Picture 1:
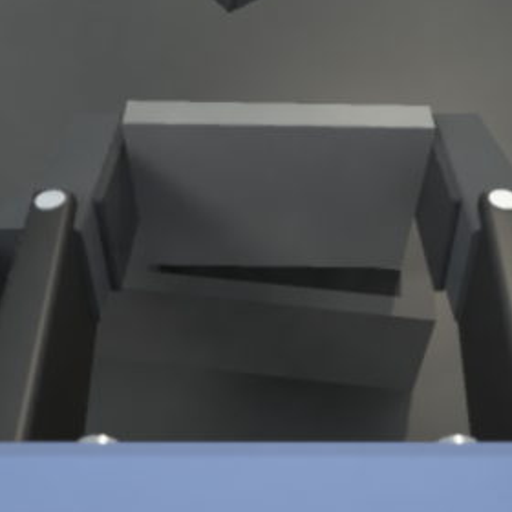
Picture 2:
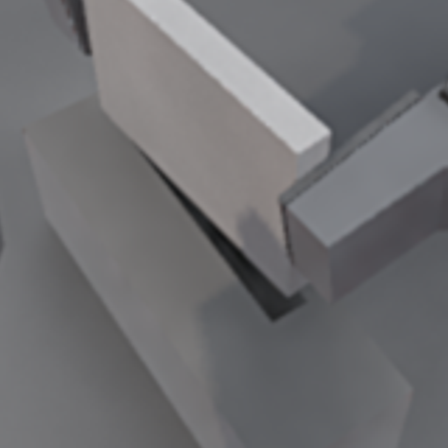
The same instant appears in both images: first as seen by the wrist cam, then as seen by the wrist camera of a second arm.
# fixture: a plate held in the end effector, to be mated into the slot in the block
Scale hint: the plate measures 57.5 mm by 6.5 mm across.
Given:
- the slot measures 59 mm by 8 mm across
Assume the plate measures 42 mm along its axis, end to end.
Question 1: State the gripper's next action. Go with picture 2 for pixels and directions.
Twist the plate 6.4° clockwise, as seen from its tail end. Then slide it straight in.
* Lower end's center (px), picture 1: [274, 255]
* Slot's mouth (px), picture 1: [274, 270]
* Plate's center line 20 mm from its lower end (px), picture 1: [276, 194]
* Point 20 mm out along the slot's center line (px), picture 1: [276, 212]
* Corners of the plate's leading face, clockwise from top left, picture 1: [150, 242], [397, 246], [401, 268], [147, 264]
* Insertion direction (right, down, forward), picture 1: [-0.02, 0.71, 0.70]
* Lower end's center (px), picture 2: [202, 189]
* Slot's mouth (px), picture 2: [204, 203]
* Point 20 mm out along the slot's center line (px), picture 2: [201, 139]
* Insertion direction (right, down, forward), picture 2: [-0.03, 0.58, 0.82]
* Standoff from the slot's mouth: 5.2 mm
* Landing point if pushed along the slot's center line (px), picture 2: [203, 204]
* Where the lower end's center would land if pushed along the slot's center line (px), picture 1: [274, 269]
